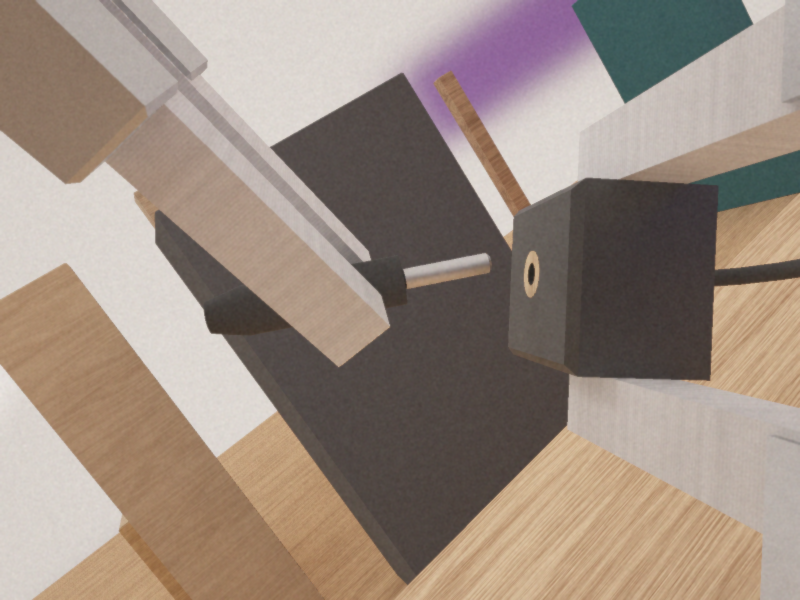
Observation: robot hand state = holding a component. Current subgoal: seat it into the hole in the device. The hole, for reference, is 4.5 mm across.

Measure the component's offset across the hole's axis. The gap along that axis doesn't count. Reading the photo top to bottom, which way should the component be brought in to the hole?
Toward the bottom

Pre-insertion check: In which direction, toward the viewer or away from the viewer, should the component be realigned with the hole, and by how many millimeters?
Toward the viewer, 3 mm

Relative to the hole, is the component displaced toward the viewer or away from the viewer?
Away from the viewer

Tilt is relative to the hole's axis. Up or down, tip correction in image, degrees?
Down 14°
